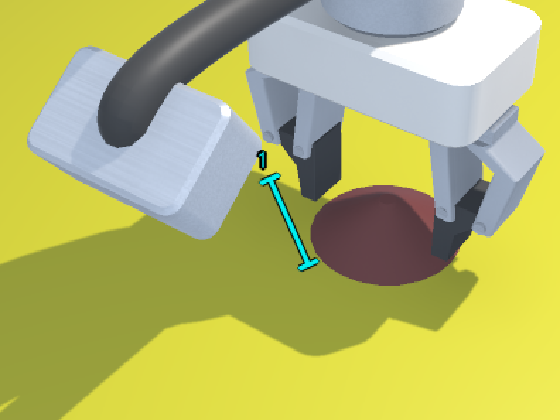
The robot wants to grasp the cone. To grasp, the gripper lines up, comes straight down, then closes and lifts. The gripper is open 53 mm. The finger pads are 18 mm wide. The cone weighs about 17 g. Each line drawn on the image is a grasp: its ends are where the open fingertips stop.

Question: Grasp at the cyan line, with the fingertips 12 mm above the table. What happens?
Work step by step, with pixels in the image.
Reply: Open fingertips: (269, 179) and (308, 264)
Way in: clear.
Between the pads: nothing. They close 11 mm short of it.
Answer: The fingers miss it, and close on air.
